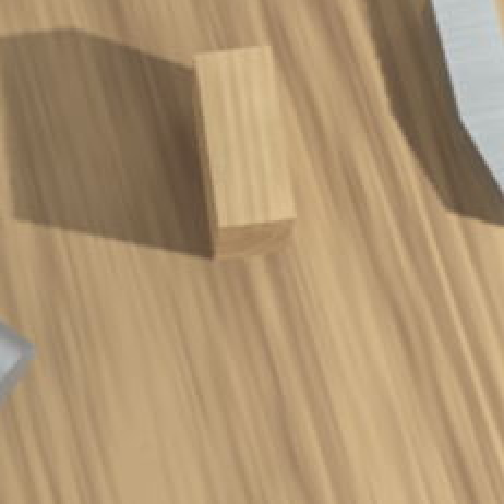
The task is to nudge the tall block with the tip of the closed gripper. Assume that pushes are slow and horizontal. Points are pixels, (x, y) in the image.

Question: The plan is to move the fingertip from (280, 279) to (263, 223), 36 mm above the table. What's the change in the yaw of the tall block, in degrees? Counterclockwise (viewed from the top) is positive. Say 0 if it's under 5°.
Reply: 0

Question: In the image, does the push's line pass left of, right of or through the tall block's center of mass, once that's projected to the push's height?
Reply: Through it

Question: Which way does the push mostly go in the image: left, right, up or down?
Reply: up
